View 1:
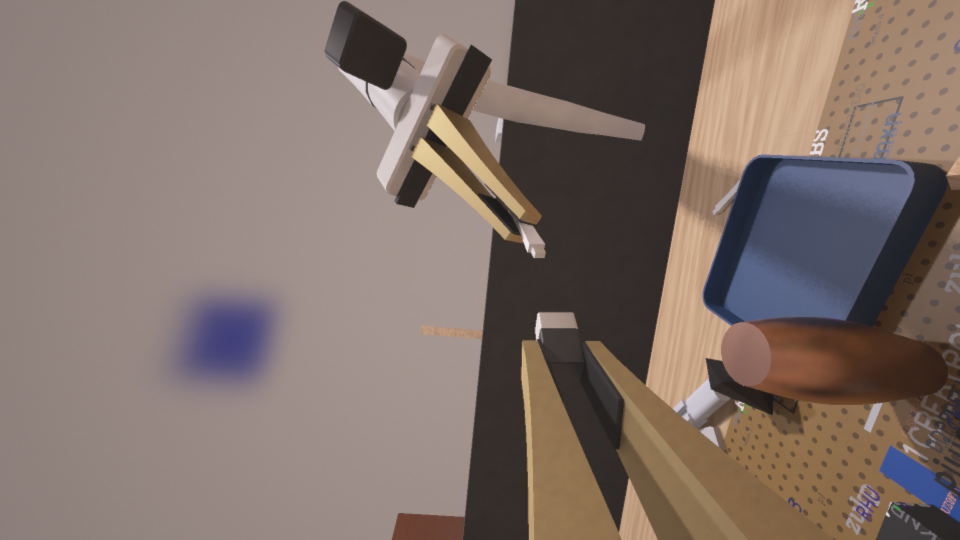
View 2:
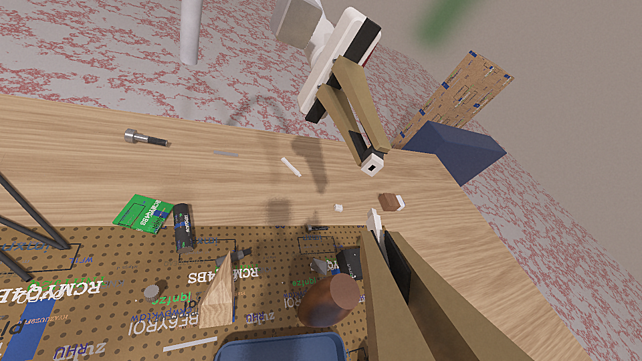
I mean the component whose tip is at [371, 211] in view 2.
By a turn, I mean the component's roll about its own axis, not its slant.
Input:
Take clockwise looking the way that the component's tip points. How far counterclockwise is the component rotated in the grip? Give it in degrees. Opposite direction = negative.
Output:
-26
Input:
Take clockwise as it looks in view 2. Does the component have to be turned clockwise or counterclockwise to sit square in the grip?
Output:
Counterclockwise
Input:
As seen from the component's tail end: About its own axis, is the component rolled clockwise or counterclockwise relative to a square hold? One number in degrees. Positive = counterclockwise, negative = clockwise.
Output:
-26
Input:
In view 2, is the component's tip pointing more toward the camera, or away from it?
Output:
Away
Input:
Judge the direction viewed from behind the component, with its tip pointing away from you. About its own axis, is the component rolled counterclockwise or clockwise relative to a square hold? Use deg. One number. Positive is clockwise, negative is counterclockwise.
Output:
26
